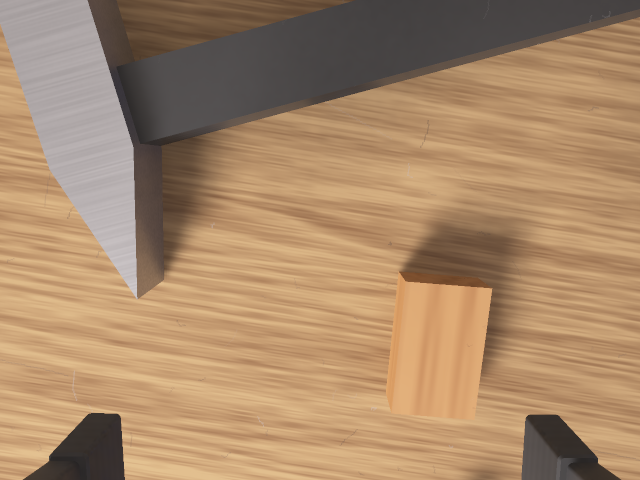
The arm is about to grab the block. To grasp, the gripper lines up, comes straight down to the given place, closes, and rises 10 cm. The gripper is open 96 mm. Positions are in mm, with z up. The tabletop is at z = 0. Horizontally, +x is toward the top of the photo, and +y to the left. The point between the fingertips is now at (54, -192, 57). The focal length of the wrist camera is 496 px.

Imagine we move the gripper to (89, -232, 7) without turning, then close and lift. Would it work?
Yes.

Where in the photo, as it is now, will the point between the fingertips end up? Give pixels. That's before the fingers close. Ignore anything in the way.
(444, 269)

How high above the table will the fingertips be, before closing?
7 mm

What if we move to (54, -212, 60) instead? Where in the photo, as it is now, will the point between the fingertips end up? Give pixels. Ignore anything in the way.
(407, 462)

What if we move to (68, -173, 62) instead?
(238, 409)

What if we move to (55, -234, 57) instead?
(498, 453)

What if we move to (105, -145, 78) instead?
(68, 262)
